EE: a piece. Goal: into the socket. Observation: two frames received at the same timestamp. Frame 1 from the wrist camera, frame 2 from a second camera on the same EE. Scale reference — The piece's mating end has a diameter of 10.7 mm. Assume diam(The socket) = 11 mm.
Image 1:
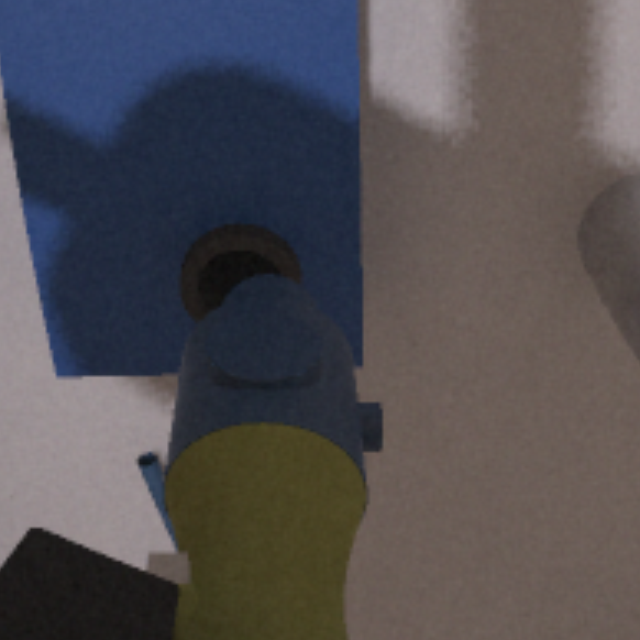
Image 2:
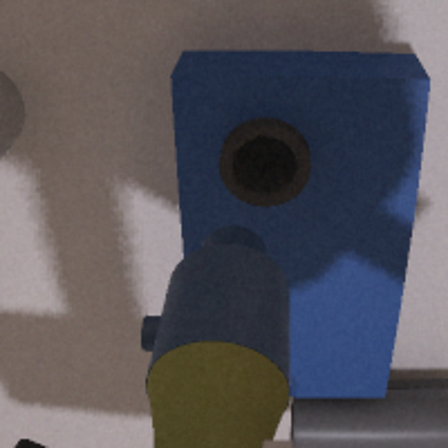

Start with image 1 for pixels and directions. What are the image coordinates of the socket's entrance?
(240, 289)
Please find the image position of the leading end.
(269, 311)
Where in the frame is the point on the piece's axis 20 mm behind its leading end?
(266, 425)
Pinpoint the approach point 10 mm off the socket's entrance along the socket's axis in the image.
(237, 332)
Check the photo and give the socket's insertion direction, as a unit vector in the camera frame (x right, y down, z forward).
[-0.07, -0.41, 0.91]
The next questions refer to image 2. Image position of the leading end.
(234, 251)
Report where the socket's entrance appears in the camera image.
(264, 167)
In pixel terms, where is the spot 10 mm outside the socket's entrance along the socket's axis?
(262, 196)
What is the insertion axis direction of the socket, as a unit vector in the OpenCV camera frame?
[0.07, -0.50, 0.86]
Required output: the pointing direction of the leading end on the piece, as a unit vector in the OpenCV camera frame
[0.06, -0.50, 0.86]
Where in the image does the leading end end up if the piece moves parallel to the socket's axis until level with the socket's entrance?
(240, 200)
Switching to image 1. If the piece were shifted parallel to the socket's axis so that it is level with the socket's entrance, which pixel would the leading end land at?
(270, 242)
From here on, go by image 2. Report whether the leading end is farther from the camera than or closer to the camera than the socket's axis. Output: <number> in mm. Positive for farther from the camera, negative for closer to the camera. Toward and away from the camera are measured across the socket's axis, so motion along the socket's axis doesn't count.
7.0
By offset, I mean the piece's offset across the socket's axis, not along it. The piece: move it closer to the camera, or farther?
Closer
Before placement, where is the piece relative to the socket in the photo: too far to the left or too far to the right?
It's too far to the left.
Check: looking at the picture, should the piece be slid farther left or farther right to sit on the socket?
Farther right
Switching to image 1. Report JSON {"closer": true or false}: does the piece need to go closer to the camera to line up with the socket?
{"closer": false}
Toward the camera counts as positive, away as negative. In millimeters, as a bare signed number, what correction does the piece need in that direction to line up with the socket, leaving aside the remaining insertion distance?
-7.1
